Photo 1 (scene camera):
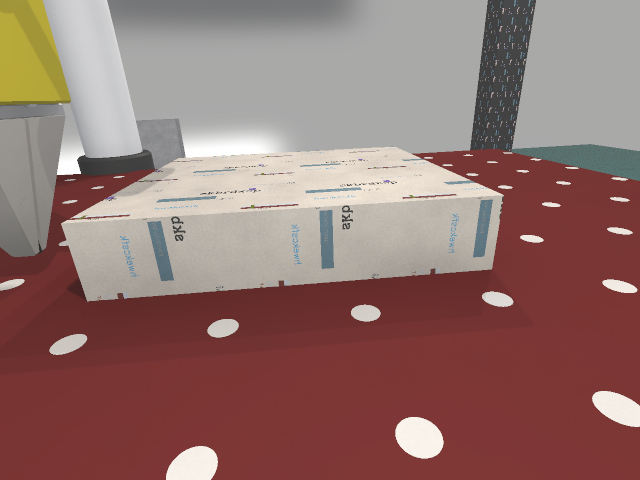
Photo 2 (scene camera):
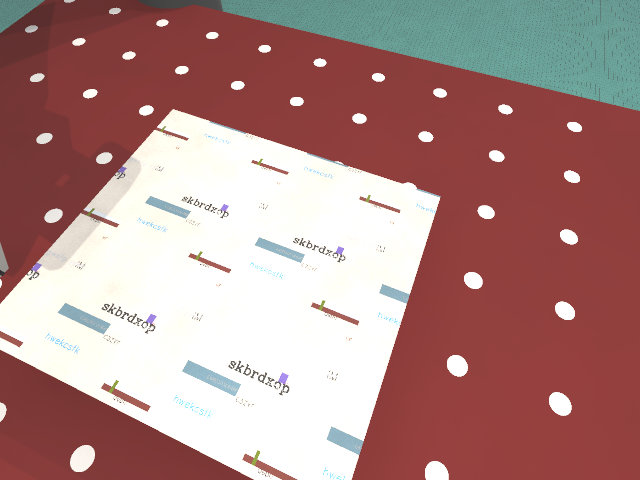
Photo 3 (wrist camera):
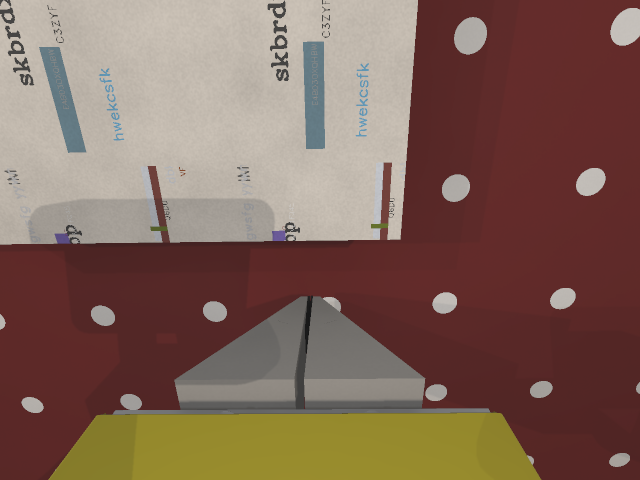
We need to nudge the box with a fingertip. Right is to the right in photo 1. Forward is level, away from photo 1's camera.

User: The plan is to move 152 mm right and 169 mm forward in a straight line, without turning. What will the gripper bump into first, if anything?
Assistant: The box
